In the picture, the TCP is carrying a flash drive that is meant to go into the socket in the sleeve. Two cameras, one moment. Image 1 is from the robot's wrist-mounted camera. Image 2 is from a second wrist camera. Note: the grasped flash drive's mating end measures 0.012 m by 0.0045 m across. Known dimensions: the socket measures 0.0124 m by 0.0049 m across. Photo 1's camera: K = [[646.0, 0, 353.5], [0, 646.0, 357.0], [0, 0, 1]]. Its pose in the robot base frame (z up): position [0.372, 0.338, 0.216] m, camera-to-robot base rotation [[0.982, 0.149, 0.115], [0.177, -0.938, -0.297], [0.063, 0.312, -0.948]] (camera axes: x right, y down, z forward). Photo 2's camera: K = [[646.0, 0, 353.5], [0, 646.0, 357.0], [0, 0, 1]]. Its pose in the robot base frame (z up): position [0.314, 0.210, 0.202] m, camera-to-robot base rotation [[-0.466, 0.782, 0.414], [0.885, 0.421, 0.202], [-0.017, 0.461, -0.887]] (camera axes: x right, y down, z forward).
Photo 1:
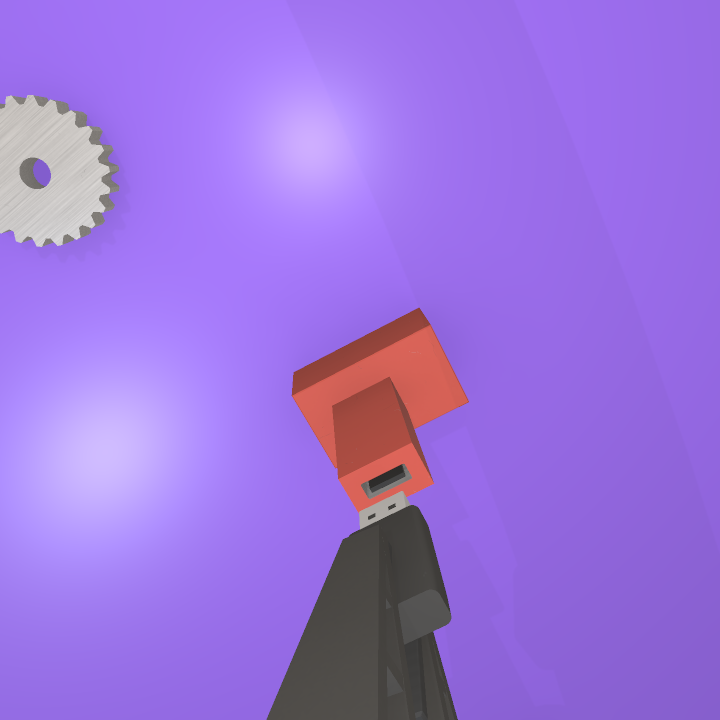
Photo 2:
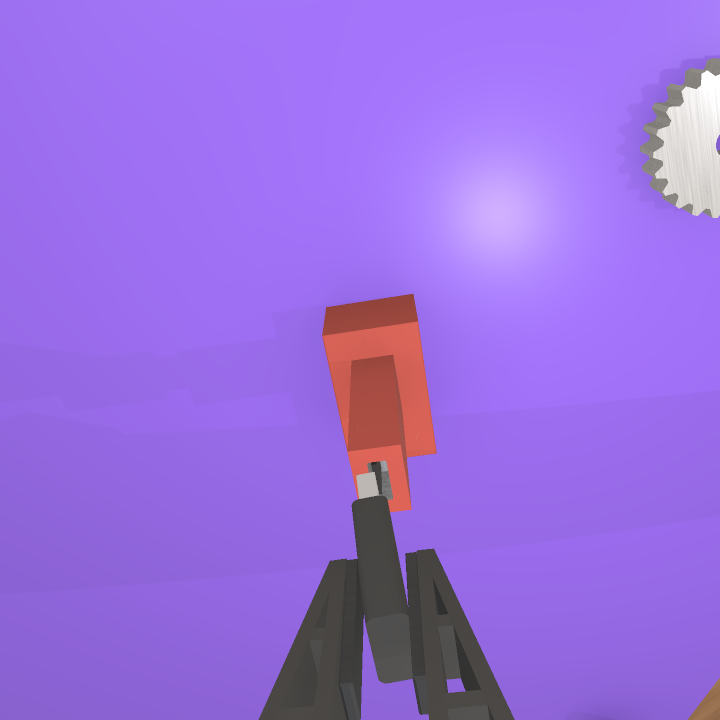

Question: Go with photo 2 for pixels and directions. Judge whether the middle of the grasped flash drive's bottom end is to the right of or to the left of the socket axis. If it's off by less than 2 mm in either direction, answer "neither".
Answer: left

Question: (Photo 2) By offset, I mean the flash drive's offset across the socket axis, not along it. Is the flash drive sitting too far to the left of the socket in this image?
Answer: Yes

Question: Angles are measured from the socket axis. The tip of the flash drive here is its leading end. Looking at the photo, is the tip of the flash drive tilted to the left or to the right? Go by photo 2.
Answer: To the left.

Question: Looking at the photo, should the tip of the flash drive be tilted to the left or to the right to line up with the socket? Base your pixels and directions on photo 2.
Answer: To the right.

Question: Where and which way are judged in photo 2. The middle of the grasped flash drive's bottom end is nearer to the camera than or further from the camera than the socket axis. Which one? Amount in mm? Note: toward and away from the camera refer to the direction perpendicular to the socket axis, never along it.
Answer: 2.2 mm nearer

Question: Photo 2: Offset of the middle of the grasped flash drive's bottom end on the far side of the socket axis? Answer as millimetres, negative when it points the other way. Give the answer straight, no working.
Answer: -2.2

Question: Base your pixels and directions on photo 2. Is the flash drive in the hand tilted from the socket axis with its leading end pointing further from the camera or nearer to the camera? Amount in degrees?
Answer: 1° further
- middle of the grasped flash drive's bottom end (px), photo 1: (384, 508)
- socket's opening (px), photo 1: (386, 481)
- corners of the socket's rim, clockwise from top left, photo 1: (360, 484), (404, 463), (412, 478), (369, 499)
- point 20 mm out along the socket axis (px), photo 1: (396, 525)
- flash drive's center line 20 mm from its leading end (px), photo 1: (390, 551)
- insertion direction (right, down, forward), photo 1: [-0.06, -0.31, 0.95]
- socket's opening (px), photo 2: (380, 481)
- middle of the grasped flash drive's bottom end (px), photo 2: (369, 492)
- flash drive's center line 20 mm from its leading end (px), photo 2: (378, 551)
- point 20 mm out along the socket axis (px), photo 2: (382, 537)
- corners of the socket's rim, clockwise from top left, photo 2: (366, 462), (386, 460), (393, 499), (374, 501)
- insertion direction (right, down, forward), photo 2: [0.02, -0.46, 0.89]
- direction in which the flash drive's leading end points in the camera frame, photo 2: [-0.08, -0.44, 0.89]
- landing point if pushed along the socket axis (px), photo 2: (369, 474)
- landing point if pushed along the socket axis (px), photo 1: (381, 493)

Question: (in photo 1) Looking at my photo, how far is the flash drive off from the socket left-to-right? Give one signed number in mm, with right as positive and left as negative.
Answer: -1.8 mm

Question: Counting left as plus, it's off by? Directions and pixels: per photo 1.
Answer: 1.8 mm
